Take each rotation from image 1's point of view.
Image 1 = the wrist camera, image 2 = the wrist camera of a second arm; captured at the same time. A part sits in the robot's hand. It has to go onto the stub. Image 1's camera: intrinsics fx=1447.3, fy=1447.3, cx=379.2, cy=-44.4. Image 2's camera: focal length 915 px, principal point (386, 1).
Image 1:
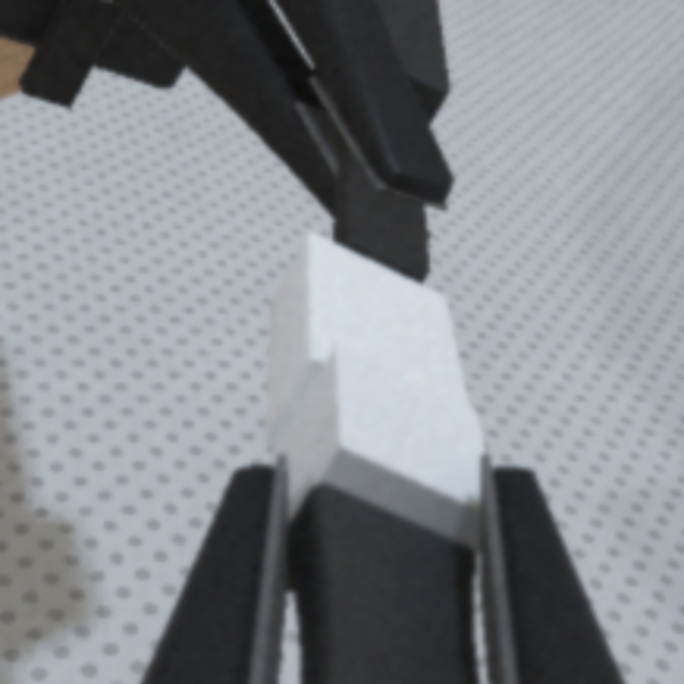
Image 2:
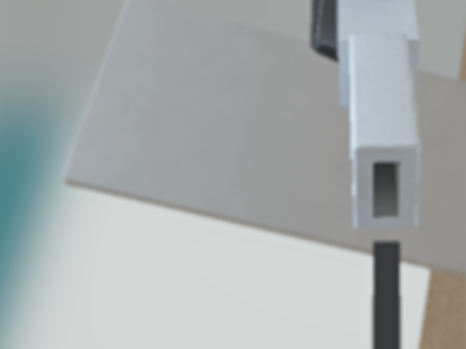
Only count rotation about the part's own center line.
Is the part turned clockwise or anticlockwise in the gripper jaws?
Clockwise
